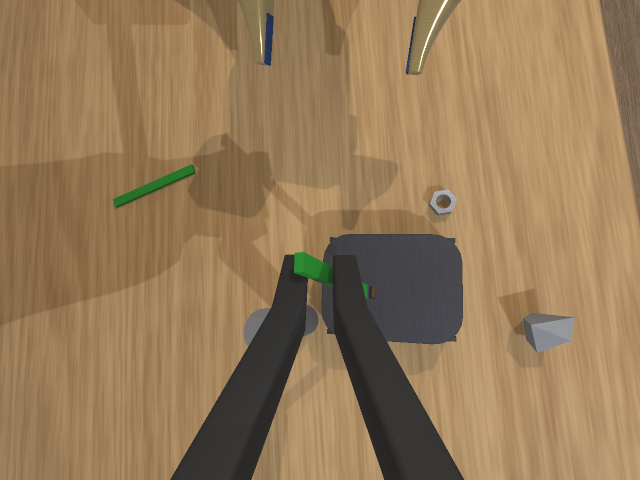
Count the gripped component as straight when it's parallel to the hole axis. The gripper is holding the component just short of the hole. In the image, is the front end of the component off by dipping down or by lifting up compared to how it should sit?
down
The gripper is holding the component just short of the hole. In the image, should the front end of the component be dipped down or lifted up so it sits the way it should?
up
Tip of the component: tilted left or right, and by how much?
Right by 12°
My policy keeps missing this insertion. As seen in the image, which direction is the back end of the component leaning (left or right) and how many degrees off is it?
Left, 12 degrees
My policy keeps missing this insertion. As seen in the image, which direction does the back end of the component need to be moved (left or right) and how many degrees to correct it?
Right, 12 degrees
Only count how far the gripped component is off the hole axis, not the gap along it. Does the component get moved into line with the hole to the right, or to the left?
right
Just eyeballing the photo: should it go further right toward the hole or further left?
It should go further right.
